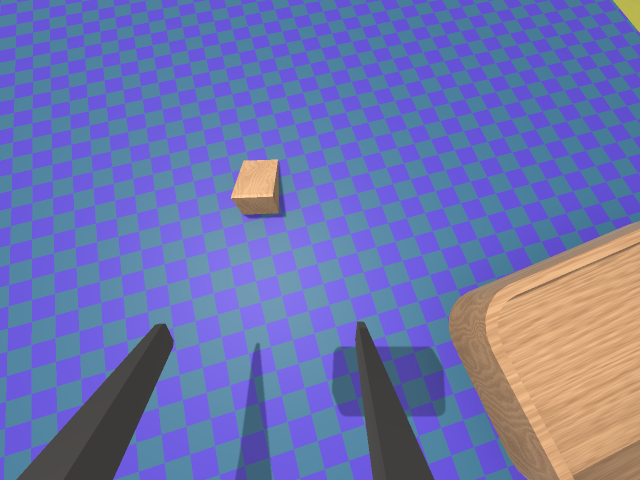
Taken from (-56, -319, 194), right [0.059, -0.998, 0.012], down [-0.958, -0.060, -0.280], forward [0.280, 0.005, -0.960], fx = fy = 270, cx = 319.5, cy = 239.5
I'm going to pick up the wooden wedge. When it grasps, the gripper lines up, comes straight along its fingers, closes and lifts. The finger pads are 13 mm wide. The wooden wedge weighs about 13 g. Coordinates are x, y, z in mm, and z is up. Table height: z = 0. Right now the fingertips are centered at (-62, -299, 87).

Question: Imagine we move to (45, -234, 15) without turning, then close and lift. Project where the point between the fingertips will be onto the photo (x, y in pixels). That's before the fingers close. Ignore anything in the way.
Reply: (210, 169)

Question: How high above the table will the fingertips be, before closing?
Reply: 15 mm

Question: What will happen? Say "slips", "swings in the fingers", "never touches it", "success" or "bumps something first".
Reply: bumps something first

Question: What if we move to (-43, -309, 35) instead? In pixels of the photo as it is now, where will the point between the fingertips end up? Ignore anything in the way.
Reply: (301, 293)

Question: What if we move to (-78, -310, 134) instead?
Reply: (261, 436)

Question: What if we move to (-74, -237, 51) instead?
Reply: (147, 346)

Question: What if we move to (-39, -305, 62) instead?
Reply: (291, 280)

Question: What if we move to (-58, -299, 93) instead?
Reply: (261, 321)

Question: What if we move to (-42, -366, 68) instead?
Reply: (419, 293)

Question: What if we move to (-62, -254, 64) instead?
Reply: (175, 323)

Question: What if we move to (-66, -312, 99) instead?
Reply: (294, 348)
